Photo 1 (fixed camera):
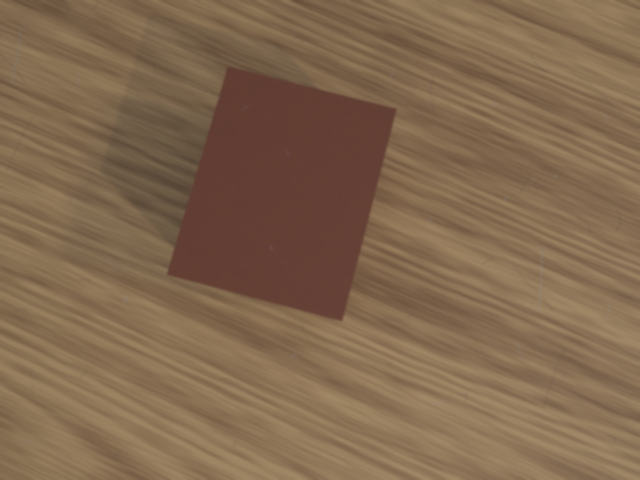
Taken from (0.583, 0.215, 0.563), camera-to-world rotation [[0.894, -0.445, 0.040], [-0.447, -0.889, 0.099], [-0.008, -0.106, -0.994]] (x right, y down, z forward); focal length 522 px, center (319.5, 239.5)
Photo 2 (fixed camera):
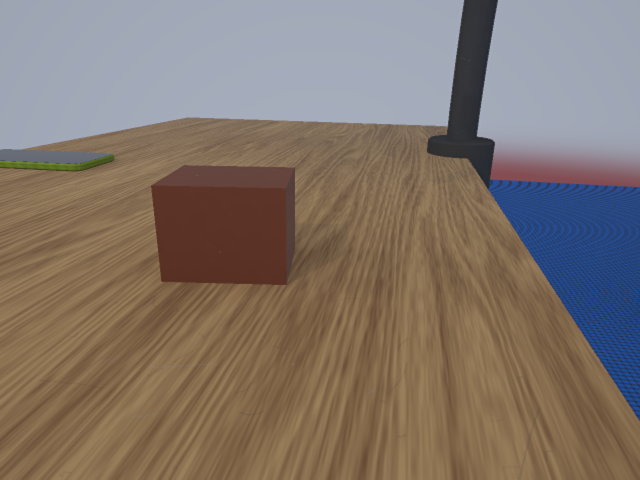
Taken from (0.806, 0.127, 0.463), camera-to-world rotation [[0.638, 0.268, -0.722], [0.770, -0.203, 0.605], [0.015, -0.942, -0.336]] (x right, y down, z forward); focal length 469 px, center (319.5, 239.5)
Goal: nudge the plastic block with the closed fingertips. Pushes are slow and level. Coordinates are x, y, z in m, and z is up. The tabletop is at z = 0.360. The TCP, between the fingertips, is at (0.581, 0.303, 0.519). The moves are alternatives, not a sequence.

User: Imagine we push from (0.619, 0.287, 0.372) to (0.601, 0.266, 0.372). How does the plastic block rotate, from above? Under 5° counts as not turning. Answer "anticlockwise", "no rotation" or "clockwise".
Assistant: no rotation

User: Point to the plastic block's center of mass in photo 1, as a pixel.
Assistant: (289, 205)

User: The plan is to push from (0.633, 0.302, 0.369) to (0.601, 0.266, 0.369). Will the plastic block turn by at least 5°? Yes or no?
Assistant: No

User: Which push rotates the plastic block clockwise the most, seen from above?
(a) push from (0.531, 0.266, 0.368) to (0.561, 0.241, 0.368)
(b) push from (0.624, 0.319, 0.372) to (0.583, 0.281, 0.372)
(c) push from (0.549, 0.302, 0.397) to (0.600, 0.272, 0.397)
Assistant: (c)
